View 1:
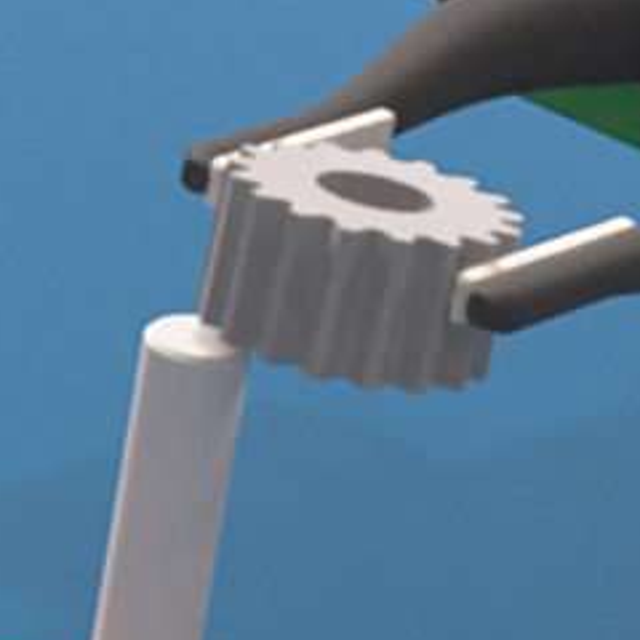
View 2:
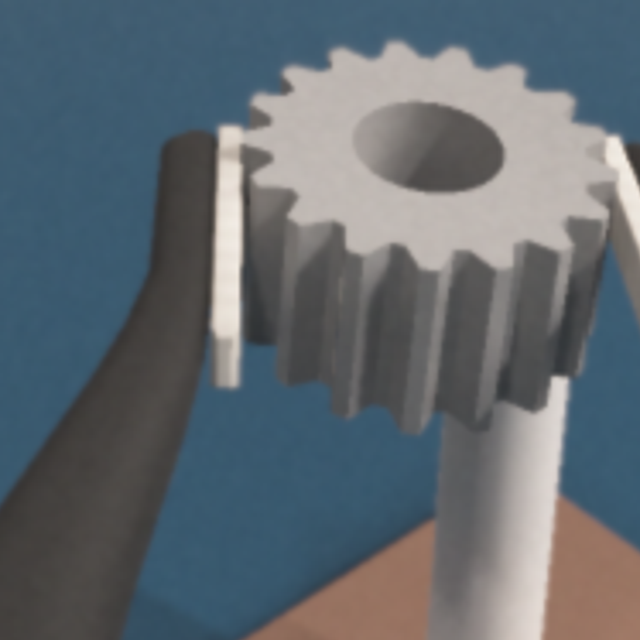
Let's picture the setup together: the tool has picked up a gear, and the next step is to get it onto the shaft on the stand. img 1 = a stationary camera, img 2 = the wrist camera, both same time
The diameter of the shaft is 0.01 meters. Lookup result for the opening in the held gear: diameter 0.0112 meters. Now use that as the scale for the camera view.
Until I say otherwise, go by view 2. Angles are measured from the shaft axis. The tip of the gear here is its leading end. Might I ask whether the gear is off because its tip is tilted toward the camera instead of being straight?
No
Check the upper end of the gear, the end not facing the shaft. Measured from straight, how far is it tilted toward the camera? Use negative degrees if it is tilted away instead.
6°
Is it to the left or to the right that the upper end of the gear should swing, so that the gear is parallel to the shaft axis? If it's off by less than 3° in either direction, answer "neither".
neither
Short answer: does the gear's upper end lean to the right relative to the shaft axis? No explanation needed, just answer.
Yes
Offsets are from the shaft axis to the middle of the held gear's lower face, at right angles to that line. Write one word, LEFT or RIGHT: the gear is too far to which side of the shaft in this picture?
LEFT
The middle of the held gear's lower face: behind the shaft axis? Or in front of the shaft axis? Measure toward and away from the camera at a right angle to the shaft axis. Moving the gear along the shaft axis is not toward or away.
In front
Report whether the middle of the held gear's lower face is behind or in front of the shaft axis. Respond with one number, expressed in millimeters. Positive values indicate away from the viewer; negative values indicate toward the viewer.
-10.2
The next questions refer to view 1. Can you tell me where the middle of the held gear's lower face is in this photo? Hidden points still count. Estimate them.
(342, 338)
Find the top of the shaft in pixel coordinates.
(199, 336)
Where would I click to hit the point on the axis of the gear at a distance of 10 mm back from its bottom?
(365, 236)
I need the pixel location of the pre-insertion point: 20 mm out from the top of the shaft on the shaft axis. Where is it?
(234, 135)
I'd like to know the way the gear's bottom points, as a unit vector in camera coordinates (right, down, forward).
[-0.20, 0.92, 0.35]
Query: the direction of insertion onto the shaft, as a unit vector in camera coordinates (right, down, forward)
[-0.15, 0.89, 0.44]
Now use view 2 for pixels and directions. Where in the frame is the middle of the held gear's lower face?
(410, 299)
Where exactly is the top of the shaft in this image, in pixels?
(517, 256)
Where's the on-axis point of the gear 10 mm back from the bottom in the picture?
(422, 194)
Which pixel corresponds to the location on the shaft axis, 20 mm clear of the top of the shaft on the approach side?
(537, 36)
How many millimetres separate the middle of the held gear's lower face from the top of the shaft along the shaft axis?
1.6 mm
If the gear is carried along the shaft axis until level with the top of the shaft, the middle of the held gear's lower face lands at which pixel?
(409, 317)
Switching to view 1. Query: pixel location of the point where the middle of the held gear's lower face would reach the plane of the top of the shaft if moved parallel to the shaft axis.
(339, 354)
